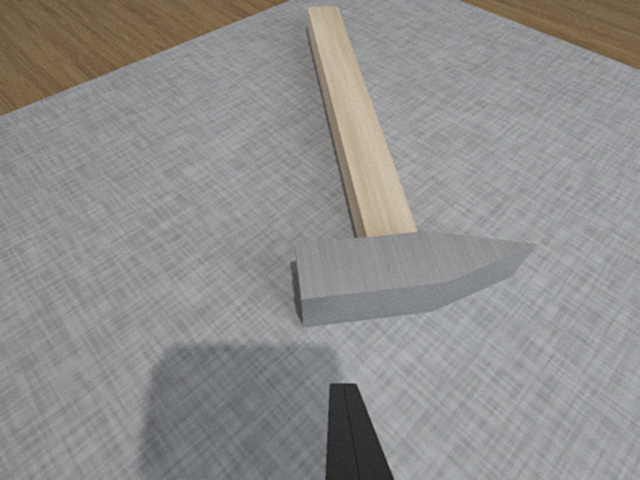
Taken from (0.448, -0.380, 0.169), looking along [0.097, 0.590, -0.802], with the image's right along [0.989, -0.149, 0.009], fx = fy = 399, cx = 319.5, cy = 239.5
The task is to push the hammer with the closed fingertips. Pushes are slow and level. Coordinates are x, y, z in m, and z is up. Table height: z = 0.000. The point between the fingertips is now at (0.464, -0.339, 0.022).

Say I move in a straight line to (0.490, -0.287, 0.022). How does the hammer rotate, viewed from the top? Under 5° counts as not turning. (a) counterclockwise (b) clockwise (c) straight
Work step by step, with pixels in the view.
The push goes from (342, 388) to (380, 260).
In the view, it goes mostly up.
The center of mass is at (384, 245). Projected to the push's height, it's at (386, 234).
The push's line passes through the center of mass.
Pushing up, through the center of mass, slides it with almost no turn.
Answer: c

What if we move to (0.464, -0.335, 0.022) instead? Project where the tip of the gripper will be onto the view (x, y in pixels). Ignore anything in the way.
(340, 377)
